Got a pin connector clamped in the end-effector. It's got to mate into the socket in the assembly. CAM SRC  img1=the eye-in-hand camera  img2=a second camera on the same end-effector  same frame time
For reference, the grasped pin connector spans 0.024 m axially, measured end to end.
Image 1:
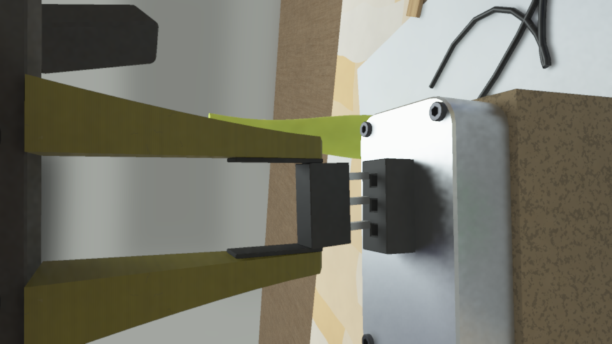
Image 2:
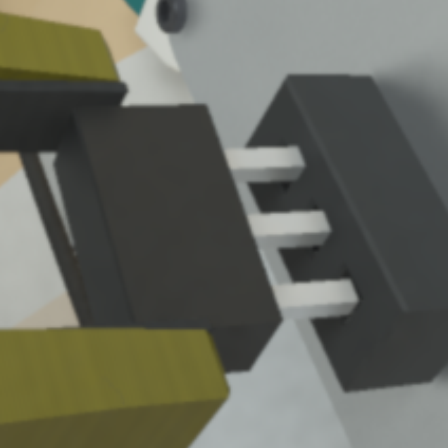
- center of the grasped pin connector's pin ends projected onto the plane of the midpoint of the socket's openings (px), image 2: [328, 227]
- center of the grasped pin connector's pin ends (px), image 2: [322, 228]
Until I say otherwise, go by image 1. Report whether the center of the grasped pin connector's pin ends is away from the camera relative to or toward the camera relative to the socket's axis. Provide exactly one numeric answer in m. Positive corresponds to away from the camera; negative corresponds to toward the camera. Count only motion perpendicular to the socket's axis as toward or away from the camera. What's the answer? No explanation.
0.0024
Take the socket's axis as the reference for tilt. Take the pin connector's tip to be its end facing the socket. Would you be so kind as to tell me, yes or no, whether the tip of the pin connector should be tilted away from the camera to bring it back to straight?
No
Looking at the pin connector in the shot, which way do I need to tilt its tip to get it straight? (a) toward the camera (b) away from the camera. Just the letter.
a
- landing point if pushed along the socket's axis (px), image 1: [369, 199]
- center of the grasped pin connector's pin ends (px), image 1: [367, 199]
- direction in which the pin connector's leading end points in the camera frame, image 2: [0.94, -0.02, 0.35]
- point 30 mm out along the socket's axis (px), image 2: [37, 244]
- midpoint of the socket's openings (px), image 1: [373, 205]
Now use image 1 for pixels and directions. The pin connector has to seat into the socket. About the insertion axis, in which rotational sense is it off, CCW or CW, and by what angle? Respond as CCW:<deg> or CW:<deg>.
CW:3
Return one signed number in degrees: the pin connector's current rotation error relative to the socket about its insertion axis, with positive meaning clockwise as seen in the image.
3
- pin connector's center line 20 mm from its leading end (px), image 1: [315, 204]
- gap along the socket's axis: 0.0008 m
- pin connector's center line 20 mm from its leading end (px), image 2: [133, 239]
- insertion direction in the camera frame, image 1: [0.90, 0.02, 0.43]
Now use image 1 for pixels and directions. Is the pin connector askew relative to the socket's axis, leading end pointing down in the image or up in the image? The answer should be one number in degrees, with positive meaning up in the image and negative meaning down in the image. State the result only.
3
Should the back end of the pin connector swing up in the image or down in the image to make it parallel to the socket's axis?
up
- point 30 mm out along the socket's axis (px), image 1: [288, 206]
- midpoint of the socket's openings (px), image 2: [311, 229]
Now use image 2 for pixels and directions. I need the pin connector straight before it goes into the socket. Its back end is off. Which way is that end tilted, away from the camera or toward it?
Away from the camera.
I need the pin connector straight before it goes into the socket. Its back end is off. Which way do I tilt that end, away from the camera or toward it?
Toward the camera.
